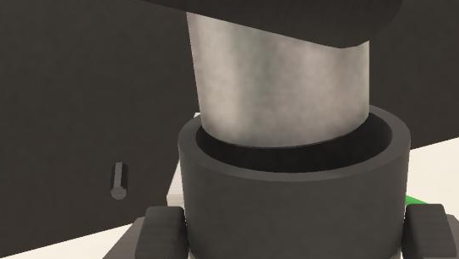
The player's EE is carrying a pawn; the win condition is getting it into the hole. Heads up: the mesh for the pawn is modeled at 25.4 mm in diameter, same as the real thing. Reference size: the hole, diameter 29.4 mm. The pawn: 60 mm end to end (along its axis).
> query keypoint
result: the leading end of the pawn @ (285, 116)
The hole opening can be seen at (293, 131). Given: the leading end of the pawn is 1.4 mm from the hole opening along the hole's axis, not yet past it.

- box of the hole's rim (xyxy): [195, 100, 392, 172]
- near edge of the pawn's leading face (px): (285, 148)
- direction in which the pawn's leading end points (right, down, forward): [0.07, 0.86, 0.50]
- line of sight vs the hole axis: 69°
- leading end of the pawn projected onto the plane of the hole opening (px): (285, 125)
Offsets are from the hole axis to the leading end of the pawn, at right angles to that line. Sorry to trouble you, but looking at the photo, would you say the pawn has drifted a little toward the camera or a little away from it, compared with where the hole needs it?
away
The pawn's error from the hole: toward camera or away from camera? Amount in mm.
Away from camera, 2.5 mm.
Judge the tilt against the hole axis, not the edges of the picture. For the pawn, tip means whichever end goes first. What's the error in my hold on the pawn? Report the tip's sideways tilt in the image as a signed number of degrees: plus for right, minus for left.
3°
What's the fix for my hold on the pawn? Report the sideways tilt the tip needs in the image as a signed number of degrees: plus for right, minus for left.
-3°
